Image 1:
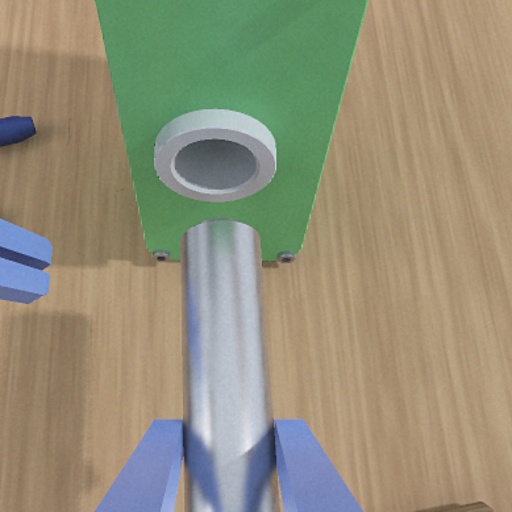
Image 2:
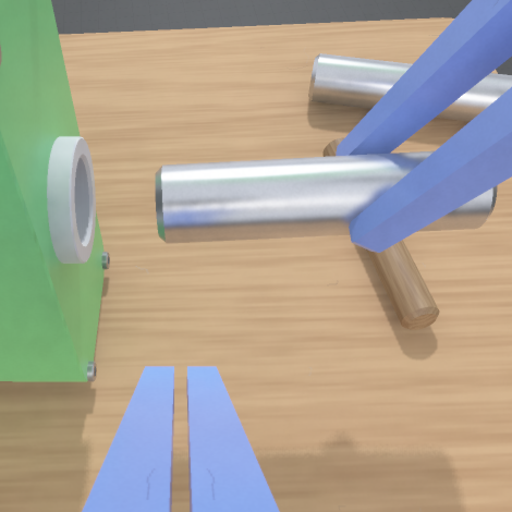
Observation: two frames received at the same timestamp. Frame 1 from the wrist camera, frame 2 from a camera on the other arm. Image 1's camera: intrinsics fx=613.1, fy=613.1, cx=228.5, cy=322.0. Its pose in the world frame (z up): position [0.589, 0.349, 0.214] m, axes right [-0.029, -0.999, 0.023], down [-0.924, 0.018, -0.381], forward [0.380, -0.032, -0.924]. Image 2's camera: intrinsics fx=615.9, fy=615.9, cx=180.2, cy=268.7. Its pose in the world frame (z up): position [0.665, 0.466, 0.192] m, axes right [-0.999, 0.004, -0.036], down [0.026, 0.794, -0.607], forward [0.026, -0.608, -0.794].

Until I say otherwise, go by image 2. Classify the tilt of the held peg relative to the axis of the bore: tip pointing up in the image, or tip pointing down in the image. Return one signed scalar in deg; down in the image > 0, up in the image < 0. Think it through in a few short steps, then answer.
Tip at (157, 204)
50 mm back along its center line: (335, 196)
If it were straight, that would be at (336, 203)
The difference has a component of 7.6 px up in the image
At about 3.6 px/mm, that's 7.6 / 3.6 = 2.1 mm
Its tail end leans asin(2.1 / 50) = 2° that way, so its tip points down in the image
Answer: +2

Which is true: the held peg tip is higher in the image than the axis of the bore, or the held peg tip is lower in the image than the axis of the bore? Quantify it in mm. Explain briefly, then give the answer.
Tip at (157, 204), bore at (84, 200)
Gap along the axis ≈ 20.1 mm
Pushed straight in, it lands at (87, 205)
Its miss has a component of 4.7 px down in the image
Scale that way ≈ 3.58 px/mm
Offset = 4.7 / 3.58 = 1.3 mm
Answer: 1.3 mm lower

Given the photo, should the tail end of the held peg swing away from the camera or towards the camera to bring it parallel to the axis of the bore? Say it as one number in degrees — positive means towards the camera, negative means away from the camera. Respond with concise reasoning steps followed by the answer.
If it were straight, the held peg would be seen about 85° from end-on
It's seen about 86° from end-on
Its tail end leans 86 - 85 = 1° away from the camera, so its tip points towards the camera
Answer: +1

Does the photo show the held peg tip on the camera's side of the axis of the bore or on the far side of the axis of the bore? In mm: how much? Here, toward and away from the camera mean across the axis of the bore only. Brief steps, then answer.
Image 2: tip at (157, 204), bore at (84, 200)
Image 1: tip at (220, 236), bore at (215, 168)
Let g be the gap along the axis, d the offset away from image 2's camera, and s the offset downward in image 2
s ≈ 1.3 mm
In image 2 it looks 20.4 mm out along the axis: 0.98 g + 0.2 d = 20.4
In image 1 it looks 1.5 mm across the axis (right is positive): 0.69 d - 0.72 s = 1.5
Solving: g = 20.1 mm, d = 3.5 mm
Answer: 3.5 mm to the far side
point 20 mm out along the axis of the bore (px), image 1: (214, 229)
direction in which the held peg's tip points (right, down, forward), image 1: [-0.04, -0.92, 0.39]
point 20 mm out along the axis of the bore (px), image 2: (156, 200)
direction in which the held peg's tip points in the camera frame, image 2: [-1.00, 0.05, 0.03]
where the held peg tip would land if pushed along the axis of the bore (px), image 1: (220, 175)
